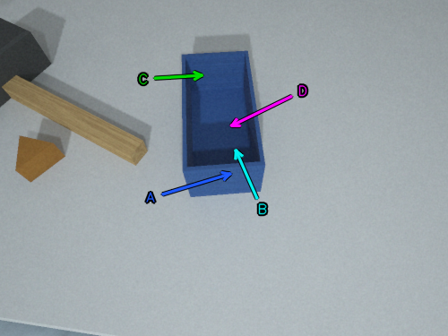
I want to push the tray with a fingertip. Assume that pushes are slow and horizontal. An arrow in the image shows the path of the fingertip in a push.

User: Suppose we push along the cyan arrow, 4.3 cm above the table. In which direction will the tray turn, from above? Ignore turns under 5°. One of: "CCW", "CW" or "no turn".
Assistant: no turn

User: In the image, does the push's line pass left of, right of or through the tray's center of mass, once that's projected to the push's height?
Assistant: Through it

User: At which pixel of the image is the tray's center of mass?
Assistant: [220, 124]

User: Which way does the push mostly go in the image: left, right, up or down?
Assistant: up

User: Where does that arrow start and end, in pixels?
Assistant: From [256, 198] to [235, 150]
